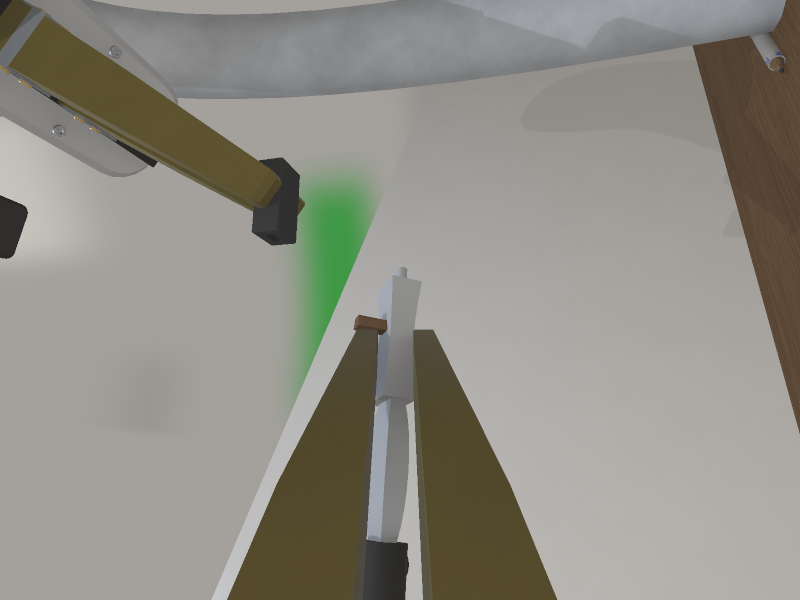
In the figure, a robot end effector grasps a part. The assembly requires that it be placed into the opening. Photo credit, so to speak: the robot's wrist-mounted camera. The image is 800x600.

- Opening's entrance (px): (274, 238)
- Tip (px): (400, 271)
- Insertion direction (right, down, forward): [0.01, -0.97, 0.23]
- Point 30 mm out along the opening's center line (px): (267, 333)
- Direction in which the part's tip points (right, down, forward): [0.06, -0.91, 0.41]
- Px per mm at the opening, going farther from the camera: 1.2
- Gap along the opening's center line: 11.8 mm
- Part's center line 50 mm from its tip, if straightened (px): (399, 446)
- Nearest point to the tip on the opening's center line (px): (271, 274)
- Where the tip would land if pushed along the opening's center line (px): (400, 234)
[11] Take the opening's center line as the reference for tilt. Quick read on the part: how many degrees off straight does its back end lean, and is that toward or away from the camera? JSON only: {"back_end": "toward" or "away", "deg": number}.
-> {"back_end": "toward", "deg": 11}
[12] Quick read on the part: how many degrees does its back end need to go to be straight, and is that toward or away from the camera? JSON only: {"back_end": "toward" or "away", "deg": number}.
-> {"back_end": "away", "deg": 11}
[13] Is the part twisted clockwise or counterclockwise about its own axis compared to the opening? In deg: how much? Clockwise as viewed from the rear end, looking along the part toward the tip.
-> Clockwise, 35 degrees
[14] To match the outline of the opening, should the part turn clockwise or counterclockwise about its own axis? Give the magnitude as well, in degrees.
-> Counterclockwise, 35 degrees
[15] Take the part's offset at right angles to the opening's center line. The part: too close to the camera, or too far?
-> Too close
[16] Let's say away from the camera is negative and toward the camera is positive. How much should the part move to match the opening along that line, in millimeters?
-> -9.7 mm
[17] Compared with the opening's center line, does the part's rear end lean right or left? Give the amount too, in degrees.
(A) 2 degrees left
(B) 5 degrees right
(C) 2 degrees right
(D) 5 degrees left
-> D
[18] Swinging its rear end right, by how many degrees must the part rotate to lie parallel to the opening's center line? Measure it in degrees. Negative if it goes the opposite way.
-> 5
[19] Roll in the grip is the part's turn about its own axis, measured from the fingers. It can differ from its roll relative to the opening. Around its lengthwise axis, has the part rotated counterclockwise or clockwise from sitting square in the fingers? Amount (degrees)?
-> Clockwise, 20 degrees
